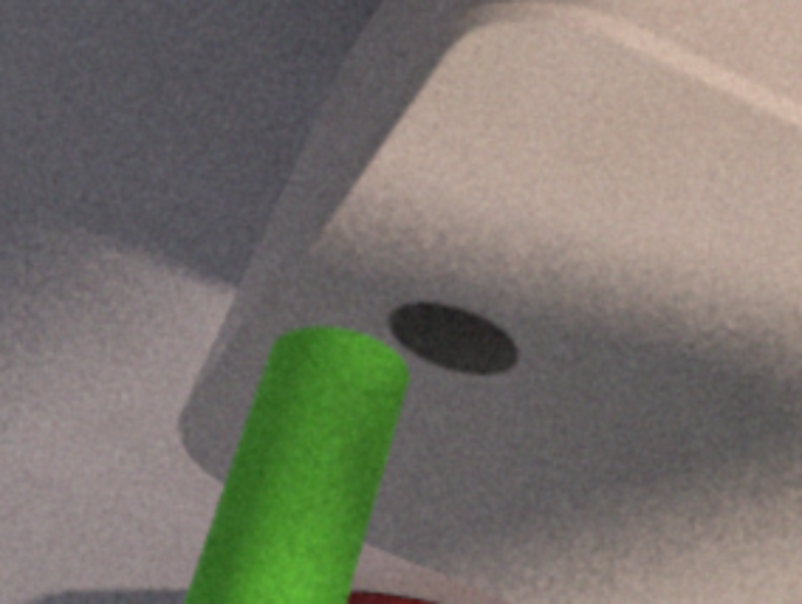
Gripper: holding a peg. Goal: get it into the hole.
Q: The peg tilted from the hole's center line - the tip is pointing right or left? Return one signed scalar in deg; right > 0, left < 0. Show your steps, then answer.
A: Tip at (340, 366)
10 mm back along its center line: (274, 577)
If it were straight, that would be at (251, 581)
The difference has a component of 20.1 px right
At about 24.19 px/mm, that's 20.1 / 24.19 = 0.8 mm
Its tail end leans asin(0.8 / 10) = 5° that way, so its tip points left
Final answer: -5
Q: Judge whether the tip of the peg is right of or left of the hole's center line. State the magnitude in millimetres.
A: Left, 4.6 mm
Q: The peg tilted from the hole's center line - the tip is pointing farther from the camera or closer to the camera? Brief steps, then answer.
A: If it were straight, the peg would be seen about 66° from end-on
It's seen about 60° from end-on
Its tail end leans 66 - 60 = 6° closer to the camera, so its tip points farther from the camera
Final answer: Farther
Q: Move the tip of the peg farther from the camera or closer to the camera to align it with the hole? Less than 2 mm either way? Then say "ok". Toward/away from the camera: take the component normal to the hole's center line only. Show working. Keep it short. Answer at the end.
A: Tip at (340, 366), hole at (453, 339)
Gap along the axis ≈ 7.4 mm
Pushed straight in, it lands at (397, 226)
Its miss has a component of 87.7 px closer to the camera
Scale that way ≈ 9.6 px/mm
Offset = 87.7 / 9.6 = 9.1 mm
Final answer: Farther
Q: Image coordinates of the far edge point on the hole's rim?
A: (441, 367)
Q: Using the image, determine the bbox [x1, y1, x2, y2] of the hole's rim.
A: [388, 302, 519, 374]
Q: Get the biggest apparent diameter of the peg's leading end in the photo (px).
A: 141 px
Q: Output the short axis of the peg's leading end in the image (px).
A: 73 px
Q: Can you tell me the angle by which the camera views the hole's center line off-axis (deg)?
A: 64°
